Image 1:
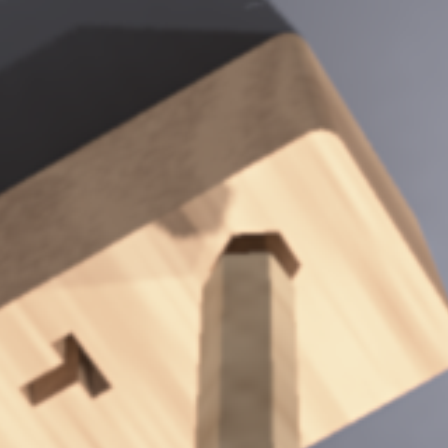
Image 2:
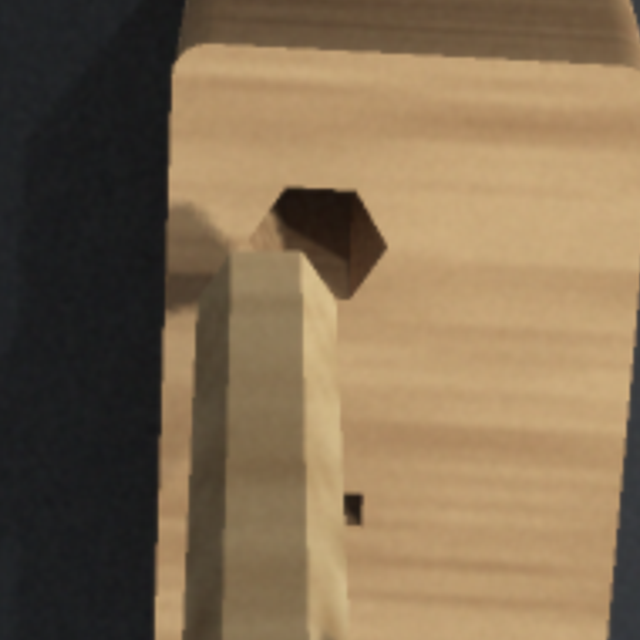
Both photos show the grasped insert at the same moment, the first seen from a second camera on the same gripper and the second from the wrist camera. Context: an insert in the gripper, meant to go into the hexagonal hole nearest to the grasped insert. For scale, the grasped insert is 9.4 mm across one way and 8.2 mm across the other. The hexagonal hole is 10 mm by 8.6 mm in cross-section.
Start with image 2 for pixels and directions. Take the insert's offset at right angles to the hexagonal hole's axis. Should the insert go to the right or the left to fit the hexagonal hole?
It should go to the right.
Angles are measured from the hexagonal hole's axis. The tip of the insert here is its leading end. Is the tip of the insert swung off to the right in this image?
No.
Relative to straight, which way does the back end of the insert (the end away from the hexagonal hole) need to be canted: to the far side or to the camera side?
Camera side
